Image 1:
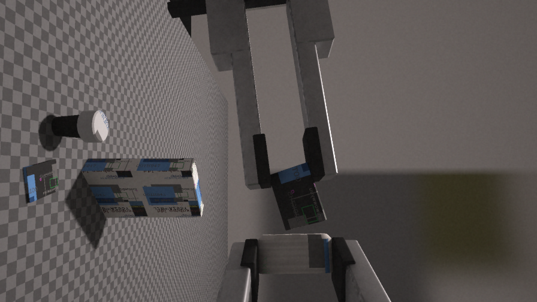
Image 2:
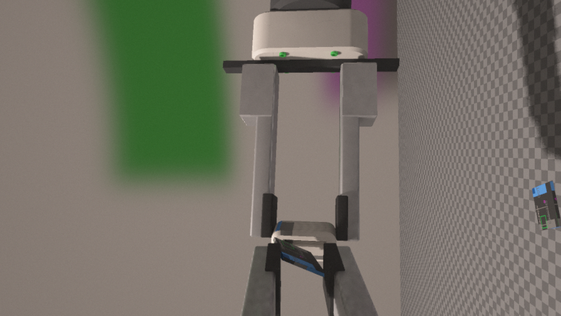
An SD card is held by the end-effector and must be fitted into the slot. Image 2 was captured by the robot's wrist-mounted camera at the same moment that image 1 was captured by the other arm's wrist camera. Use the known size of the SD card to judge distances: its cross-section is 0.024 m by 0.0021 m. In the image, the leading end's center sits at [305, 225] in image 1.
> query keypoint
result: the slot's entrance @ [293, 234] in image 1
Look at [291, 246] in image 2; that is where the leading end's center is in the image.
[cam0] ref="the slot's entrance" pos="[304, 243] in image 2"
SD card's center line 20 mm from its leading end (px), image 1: [294, 189]
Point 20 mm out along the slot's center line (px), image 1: [291, 197]
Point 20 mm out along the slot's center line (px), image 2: [302, 258]
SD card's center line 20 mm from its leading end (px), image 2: [299, 258]
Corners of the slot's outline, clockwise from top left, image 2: [283, 239], [325, 241], [325, 246], [283, 244]
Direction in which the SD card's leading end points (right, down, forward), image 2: [-0.17, -0.08, 0.98]
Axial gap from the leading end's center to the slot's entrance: 5 mm
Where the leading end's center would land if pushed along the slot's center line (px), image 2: [292, 242]
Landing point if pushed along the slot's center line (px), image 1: [306, 234]

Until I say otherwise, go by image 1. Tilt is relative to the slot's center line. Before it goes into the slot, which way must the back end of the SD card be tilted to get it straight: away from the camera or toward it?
The back end must be tilted 7° away from the camera.

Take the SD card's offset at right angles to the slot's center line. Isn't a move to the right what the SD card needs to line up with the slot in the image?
No

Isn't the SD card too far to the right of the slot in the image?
Yes

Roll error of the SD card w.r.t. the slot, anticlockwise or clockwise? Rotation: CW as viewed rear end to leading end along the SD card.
Clockwise

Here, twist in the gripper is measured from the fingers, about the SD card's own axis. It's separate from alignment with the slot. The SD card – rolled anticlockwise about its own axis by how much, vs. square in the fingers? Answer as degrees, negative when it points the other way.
-26

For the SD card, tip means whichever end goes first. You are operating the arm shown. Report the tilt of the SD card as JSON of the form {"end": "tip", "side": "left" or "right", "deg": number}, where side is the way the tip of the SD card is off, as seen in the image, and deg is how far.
{"end": "tip", "side": "right", "deg": 16}

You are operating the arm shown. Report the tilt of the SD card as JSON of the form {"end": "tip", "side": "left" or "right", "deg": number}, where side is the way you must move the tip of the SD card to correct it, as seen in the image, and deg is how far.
{"end": "tip", "side": "left", "deg": 16}

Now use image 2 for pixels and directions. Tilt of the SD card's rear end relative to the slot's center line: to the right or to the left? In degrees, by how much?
15 deg right

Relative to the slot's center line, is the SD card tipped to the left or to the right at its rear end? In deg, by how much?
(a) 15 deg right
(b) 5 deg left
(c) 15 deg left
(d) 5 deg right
a
